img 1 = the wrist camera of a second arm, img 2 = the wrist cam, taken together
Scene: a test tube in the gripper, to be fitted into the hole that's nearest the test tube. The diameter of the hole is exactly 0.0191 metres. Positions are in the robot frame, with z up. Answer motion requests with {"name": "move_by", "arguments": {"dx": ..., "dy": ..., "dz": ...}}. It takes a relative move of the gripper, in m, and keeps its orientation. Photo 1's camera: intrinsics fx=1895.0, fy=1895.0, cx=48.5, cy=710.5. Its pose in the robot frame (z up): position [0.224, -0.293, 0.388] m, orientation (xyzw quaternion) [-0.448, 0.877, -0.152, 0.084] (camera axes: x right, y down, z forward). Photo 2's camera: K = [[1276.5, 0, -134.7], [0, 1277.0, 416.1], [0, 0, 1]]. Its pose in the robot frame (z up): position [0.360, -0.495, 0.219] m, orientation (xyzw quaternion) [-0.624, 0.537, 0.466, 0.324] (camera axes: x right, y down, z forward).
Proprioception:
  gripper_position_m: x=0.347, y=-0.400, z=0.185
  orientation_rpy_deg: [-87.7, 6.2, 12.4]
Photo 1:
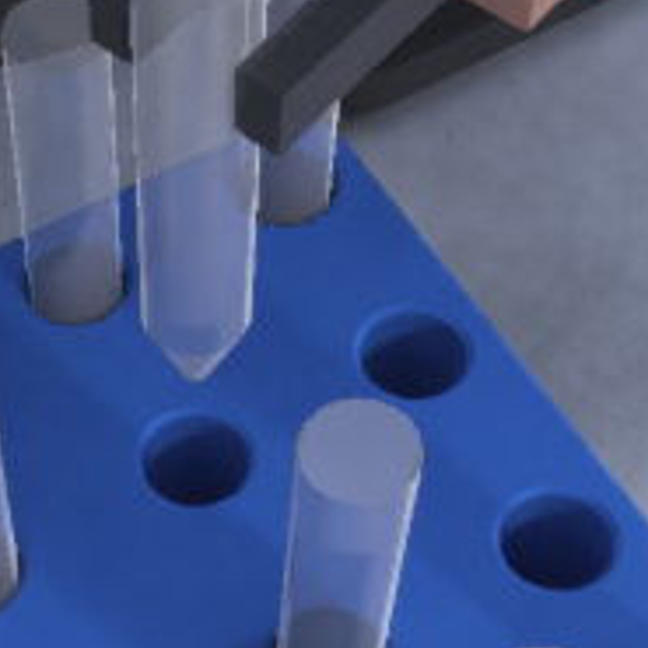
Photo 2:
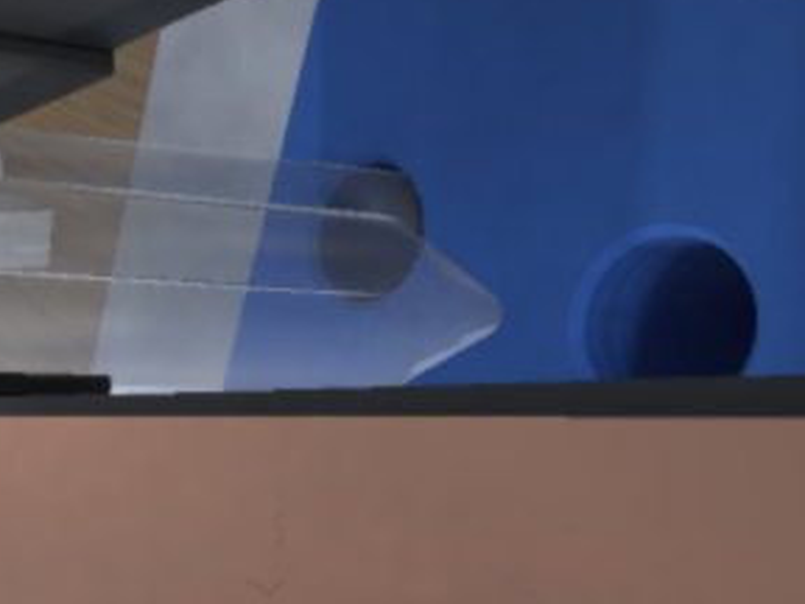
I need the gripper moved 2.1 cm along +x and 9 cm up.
{"name": "move_by", "arguments": {"dx": 0.021, "dy": 0.000, "dz": 0.090}}
